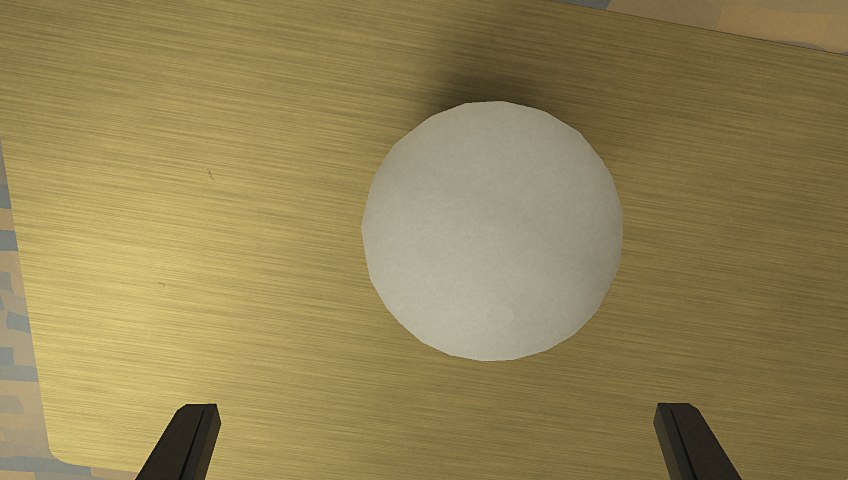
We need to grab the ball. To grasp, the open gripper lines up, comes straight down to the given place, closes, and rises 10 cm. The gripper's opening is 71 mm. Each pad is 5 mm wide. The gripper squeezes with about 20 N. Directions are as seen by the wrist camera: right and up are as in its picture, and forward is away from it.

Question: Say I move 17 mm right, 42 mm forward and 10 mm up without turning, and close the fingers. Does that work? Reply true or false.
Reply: false

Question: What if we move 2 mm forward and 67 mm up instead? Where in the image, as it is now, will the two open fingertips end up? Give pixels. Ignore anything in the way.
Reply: (222, 6) and (651, 1)

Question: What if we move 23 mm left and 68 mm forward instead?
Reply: (202, 351) and (482, 350)

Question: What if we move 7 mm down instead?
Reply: (219, 454) and (654, 454)

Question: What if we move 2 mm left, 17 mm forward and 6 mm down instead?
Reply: (231, 422) and (614, 421)
